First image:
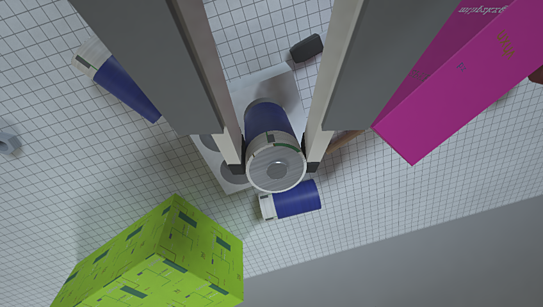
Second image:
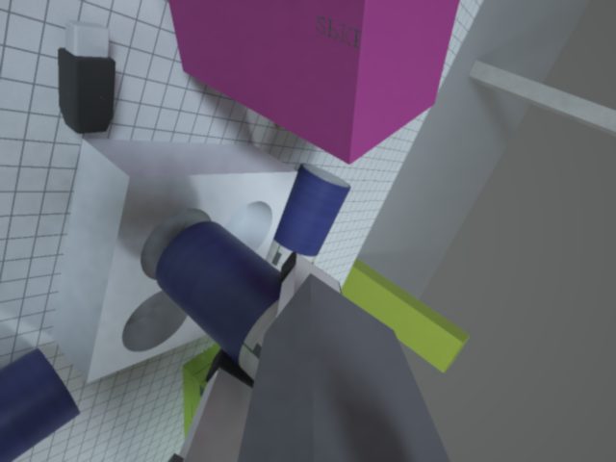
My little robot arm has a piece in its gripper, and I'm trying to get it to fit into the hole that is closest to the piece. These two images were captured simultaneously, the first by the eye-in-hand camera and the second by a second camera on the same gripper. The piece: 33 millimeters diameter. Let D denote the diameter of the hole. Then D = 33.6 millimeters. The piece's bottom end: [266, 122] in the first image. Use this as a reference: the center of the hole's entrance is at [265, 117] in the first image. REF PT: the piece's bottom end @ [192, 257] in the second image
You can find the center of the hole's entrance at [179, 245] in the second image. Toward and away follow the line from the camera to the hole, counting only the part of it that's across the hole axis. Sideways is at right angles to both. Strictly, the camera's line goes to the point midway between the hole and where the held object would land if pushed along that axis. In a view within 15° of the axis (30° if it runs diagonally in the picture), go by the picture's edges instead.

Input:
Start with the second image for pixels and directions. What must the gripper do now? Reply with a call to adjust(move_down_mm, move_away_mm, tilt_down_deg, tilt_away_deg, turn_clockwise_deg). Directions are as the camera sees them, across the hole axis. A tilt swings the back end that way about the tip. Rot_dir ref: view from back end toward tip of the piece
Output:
adjust(0.0, 0.0, 0, 0, 0)
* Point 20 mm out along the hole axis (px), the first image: [267, 129]
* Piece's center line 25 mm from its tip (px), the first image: [269, 138]
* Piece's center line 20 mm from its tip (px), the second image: [225, 286]
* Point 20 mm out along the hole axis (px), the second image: [210, 273]
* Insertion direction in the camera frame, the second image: [-0.73, -0.50, 0.46]
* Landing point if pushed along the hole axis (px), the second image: [179, 245]
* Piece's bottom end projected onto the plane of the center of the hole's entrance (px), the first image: [265, 117]
